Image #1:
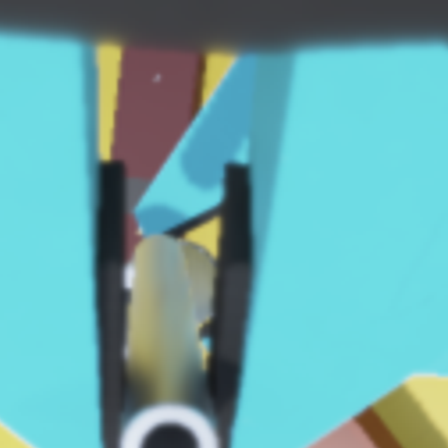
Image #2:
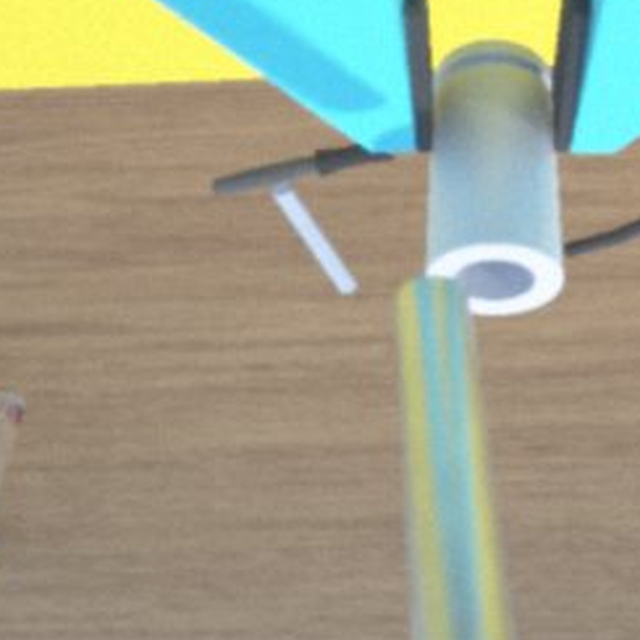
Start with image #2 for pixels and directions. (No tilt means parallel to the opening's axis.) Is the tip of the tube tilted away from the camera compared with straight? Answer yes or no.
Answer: yes

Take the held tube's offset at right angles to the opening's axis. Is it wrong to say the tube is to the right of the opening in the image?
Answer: Yes

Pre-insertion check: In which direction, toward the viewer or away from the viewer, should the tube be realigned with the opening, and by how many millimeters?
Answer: Away from the viewer, 10.3 mm

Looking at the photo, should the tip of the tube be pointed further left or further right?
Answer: It should be pointed further right.
